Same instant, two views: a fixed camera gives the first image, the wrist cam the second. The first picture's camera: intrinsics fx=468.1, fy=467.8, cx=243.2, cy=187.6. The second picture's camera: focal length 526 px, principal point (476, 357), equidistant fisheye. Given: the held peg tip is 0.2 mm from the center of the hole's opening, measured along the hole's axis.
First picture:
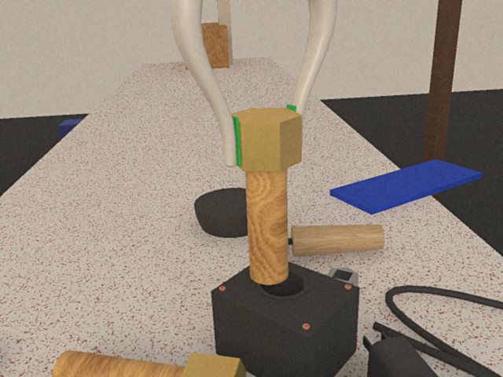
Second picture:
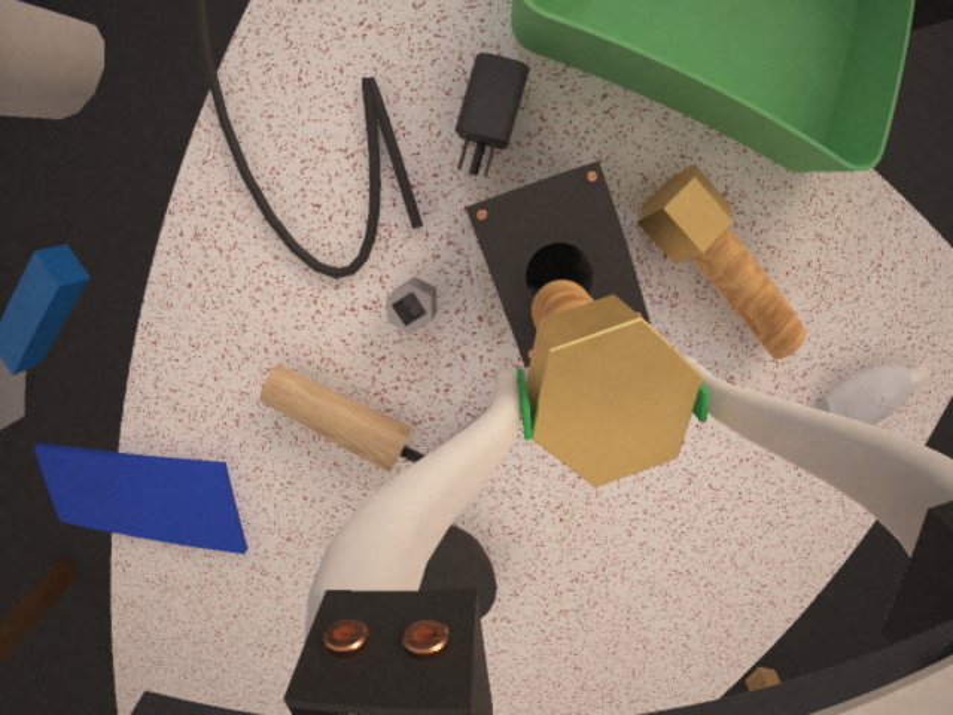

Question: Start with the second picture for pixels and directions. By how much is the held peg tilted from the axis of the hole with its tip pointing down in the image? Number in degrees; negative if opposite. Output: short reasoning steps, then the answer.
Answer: Tip at (561, 309)
50 mm back along its center line: (579, 340)
If it were straight, that would be at (579, 340)
The difference has a component of 0.0 px down in the image
At about 2.84 px/mm, that's 0.0 / 2.84 = 0.0 mm
Its back end leans asin(0.0 / 50) = 0° that way
Final answer: 0

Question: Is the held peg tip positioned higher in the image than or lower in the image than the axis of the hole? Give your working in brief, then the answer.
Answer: Tip at (561, 309), hole at (559, 276)
Gap along the axis ≈ 0.2 mm
Pushed straight in, it lands at (561, 309)
Its miss has a component of 33.3 px down in the image
Scale that way ≈ 2.29 px/mm
Offset = 33.3 / 2.29 = 14.5 mm
Final answer: Lower
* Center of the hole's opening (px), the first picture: (282, 283)
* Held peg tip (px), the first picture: (269, 273)
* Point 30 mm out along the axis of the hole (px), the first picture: (282, 243)
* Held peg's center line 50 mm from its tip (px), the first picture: (267, 206)
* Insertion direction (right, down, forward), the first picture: [0.04, 0.93, 0.37]
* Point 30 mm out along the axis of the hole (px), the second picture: (569, 288)
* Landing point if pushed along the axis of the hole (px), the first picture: (269, 274)
